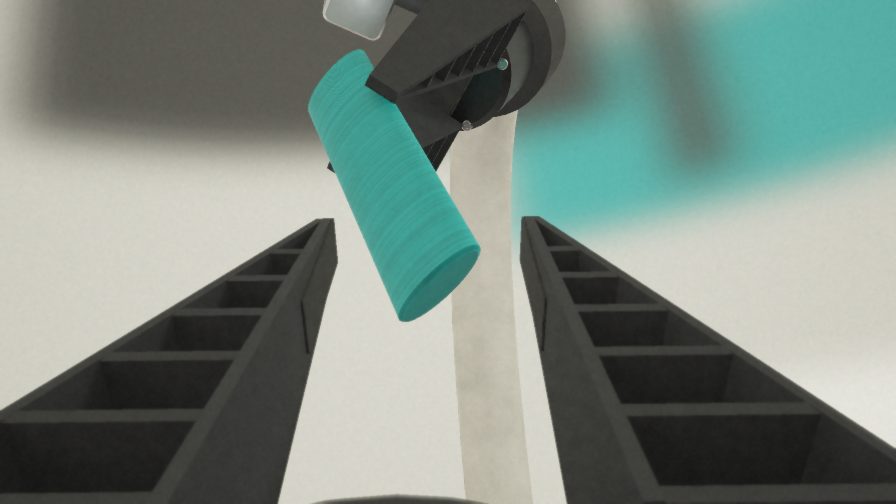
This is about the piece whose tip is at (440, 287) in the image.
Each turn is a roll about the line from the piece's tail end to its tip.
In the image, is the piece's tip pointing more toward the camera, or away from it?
toward

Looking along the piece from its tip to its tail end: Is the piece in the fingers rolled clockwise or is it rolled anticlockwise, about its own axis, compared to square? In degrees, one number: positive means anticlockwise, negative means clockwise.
-16

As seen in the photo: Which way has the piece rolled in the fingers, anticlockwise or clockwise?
clockwise
